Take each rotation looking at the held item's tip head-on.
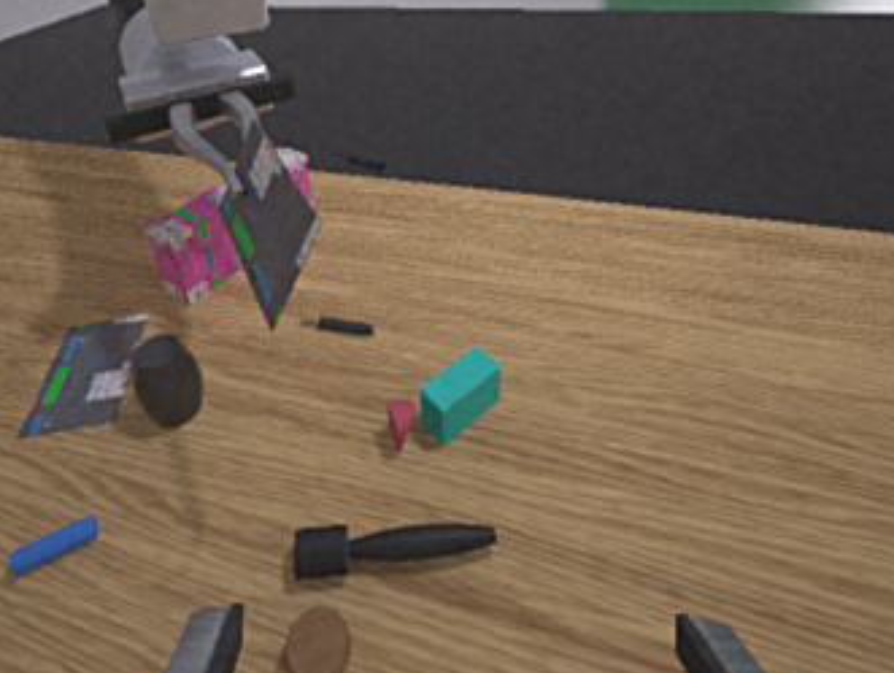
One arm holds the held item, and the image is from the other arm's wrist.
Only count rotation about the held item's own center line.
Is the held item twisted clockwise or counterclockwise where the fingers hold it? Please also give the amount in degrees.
28.6° clockwise
